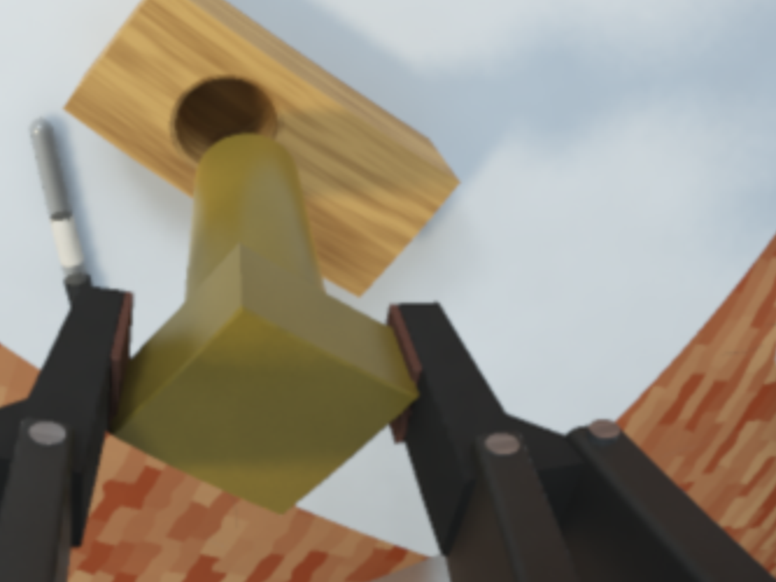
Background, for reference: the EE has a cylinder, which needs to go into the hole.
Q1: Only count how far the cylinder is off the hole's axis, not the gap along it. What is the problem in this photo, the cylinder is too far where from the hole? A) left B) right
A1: B

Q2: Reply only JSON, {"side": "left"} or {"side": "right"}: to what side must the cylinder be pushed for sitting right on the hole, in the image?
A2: {"side": "left"}

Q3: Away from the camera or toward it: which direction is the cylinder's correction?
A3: Toward the camera.

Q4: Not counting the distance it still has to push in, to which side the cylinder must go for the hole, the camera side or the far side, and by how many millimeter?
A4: To the camera side, 9 mm.

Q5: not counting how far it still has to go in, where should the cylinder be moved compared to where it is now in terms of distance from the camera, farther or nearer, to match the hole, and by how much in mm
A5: nearer, 9 mm
